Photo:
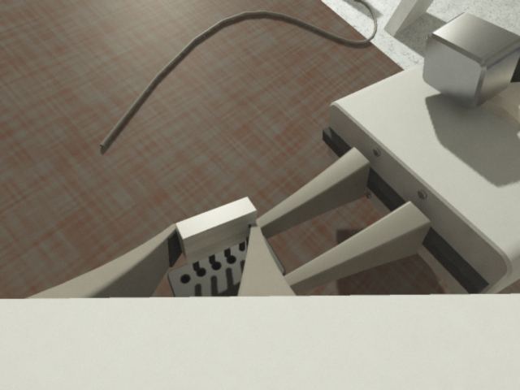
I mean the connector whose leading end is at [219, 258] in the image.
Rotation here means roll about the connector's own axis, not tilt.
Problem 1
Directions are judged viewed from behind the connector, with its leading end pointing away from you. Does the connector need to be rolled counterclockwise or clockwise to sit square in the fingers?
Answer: clockwise
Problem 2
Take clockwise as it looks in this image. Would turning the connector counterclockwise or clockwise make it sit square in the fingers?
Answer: clockwise
